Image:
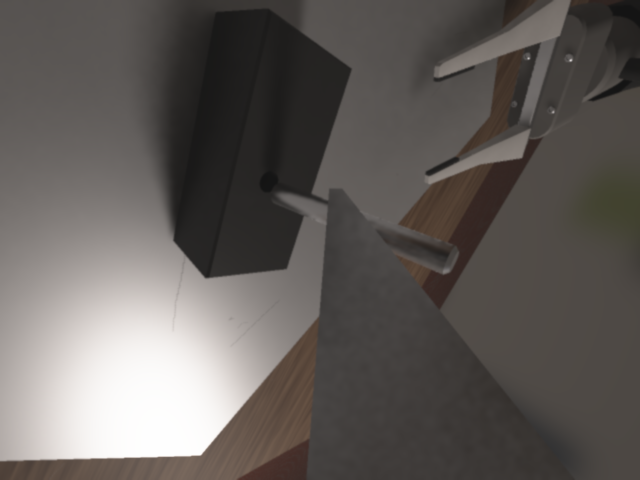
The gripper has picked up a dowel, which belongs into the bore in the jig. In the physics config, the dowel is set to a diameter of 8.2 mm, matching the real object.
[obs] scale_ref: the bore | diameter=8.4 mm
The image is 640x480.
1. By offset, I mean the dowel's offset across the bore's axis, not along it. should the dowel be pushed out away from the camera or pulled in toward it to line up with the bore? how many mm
pulled in toward the camera, 2.1 mm
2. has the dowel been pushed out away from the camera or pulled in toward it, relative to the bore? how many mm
pushed out away from the camera, 2.1 mm
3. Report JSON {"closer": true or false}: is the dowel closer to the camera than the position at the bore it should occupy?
{"closer": false}
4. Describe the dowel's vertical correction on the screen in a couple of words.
Move it up
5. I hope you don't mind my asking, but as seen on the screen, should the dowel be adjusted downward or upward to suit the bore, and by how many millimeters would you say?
Upward, 2.0 mm
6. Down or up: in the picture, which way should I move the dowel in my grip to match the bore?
up
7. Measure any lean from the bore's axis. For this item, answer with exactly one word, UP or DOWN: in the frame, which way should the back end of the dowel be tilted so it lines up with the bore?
DOWN
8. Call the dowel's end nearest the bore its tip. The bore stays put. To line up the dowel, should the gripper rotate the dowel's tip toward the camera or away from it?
Rotate the tip 6° away from the camera.
